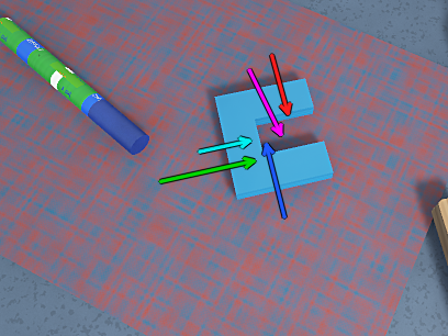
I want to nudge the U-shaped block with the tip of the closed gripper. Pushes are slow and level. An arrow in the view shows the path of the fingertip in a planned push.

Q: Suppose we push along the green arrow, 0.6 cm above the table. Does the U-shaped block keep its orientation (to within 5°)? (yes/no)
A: no
